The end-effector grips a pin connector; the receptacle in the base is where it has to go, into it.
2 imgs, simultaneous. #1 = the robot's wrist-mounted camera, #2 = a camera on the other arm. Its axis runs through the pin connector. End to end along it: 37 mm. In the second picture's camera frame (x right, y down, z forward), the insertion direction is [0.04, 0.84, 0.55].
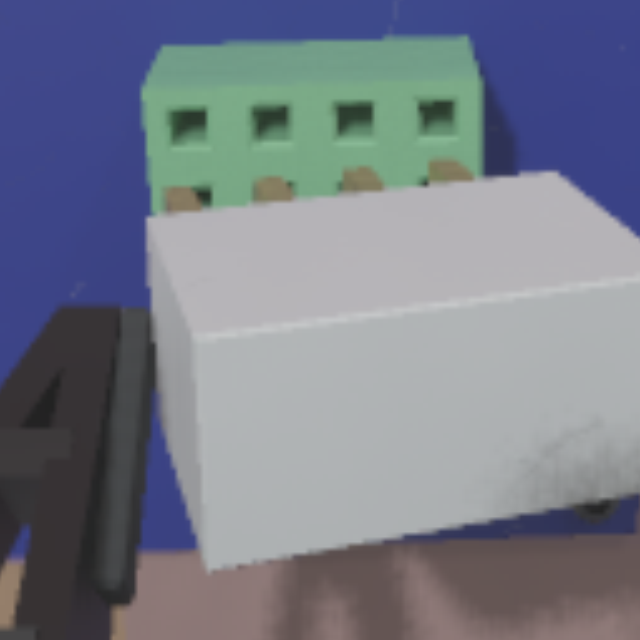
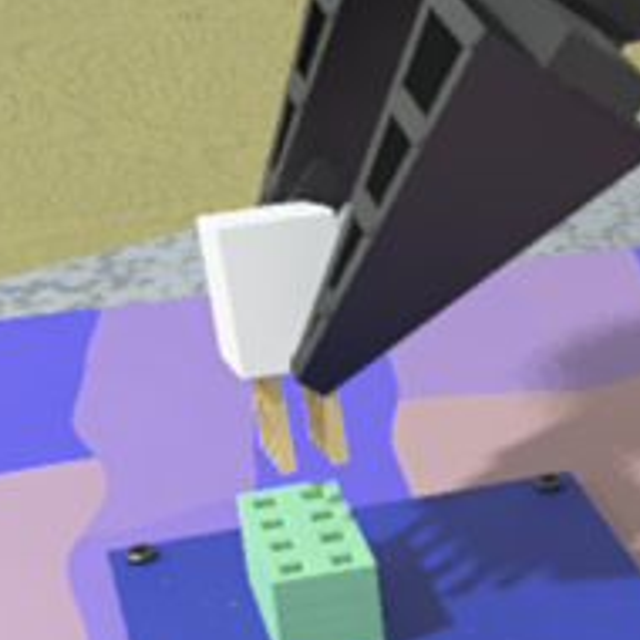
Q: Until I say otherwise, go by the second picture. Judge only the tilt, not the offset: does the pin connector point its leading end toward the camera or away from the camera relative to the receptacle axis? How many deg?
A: 15° toward

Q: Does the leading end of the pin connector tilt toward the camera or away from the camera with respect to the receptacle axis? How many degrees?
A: 15° toward

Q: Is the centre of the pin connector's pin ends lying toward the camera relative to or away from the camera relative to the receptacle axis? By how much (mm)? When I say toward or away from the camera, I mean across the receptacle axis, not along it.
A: 0 mm

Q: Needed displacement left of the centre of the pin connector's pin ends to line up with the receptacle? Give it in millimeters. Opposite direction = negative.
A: 2

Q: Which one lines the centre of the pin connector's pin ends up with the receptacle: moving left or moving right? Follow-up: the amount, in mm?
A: 2 mm left
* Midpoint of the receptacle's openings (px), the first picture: [315, 164]
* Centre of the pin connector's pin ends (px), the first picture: [314, 227]
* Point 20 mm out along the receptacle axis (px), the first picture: [309, 244]
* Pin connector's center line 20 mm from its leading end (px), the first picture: [376, 317]
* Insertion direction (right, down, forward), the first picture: [-0.03, -0.35, 0.94]
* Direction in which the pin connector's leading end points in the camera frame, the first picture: [-0.29, -0.32, 0.90]
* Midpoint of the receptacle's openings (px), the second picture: [303, 528]
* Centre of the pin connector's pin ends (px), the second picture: [304, 454]
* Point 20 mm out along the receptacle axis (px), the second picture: [288, 412]
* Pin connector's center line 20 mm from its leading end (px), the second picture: [281, 326]
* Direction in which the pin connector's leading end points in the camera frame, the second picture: [0.13, 0.94, 0.32]
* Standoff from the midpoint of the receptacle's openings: 13 mm
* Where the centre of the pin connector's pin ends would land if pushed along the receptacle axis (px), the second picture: [313, 526]
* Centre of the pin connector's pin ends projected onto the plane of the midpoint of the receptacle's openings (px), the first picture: [316, 178]

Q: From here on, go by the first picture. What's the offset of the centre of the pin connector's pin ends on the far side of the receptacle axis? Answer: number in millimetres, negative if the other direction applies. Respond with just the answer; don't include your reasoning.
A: 2
